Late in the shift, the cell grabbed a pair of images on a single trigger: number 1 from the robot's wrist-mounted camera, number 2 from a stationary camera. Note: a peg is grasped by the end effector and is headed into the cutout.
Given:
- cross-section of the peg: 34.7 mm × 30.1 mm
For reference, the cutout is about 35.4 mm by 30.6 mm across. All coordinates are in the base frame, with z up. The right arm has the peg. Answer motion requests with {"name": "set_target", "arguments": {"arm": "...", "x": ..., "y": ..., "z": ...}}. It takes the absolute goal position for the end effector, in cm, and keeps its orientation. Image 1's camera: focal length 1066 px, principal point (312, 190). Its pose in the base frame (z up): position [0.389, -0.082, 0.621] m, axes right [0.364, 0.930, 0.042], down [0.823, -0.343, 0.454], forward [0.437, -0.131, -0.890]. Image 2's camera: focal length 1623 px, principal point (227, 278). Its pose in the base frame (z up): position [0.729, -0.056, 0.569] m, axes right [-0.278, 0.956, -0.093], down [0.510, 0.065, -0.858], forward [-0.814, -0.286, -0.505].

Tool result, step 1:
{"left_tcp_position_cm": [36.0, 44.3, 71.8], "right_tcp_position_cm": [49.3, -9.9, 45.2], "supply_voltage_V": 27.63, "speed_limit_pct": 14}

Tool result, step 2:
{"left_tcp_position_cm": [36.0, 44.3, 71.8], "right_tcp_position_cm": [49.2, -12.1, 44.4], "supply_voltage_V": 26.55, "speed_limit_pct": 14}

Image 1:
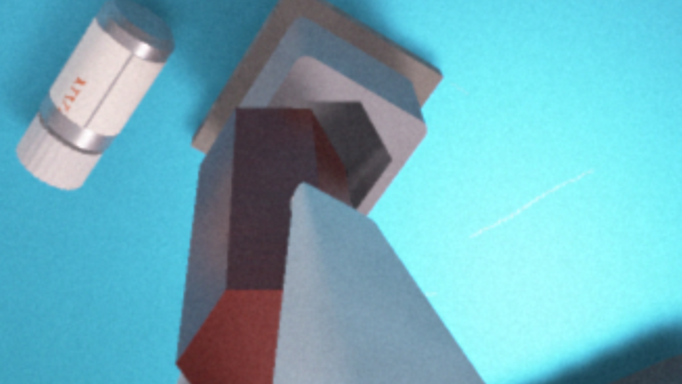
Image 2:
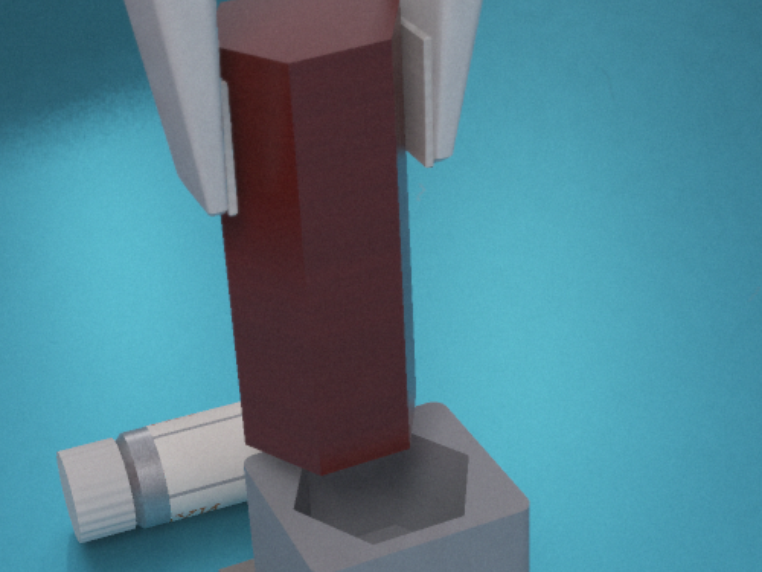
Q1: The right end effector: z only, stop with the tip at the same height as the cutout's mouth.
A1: {"name": "set_target", "arguments": {"arm": "right", "x": 49.2, "y": -12.1, "z": 43.5}}

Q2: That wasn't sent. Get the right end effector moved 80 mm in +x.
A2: {"name": "set_target", "arguments": {"arm": "right", "x": 57.2, "y": -12.1, "z": 44.4}}
